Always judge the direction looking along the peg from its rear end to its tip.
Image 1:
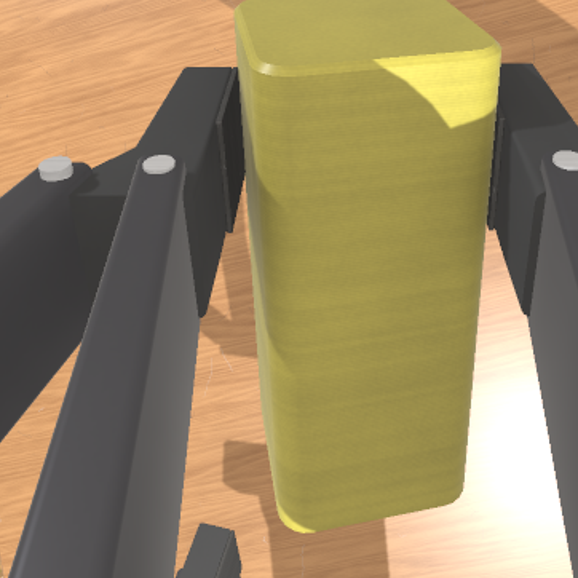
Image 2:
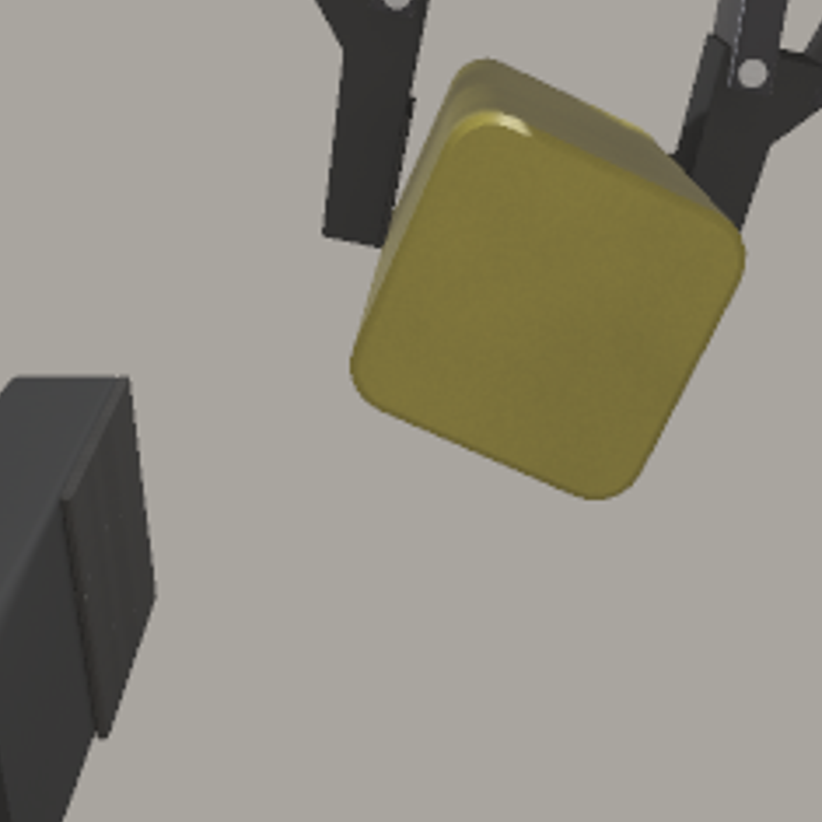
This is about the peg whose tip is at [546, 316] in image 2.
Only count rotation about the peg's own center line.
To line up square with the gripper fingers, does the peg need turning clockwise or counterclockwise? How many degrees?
Clockwise, 13°
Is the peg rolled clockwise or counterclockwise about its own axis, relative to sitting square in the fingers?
Counterclockwise
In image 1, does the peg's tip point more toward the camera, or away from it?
Away
